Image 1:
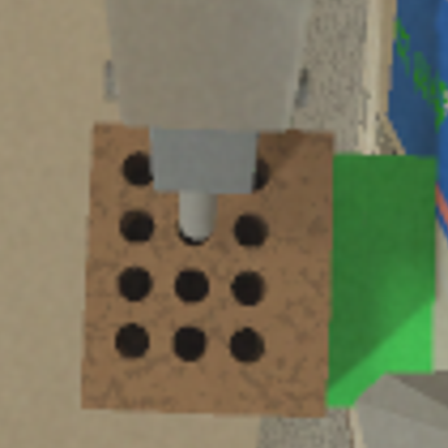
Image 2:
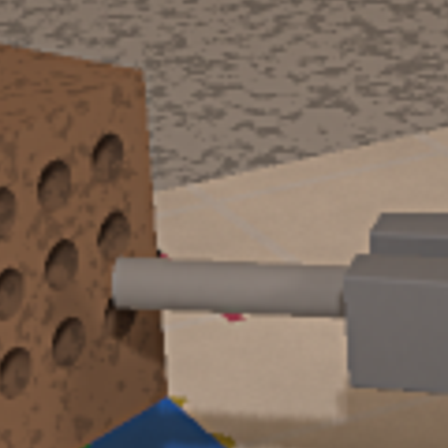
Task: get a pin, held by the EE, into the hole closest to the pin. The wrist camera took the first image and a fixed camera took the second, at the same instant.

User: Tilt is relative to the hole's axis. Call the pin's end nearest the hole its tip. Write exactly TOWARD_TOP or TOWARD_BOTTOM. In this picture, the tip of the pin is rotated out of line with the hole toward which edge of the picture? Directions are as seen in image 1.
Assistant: TOWARD_BOTTOM
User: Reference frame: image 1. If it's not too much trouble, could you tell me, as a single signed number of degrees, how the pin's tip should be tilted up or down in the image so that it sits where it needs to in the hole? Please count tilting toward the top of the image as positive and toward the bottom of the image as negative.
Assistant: +21°
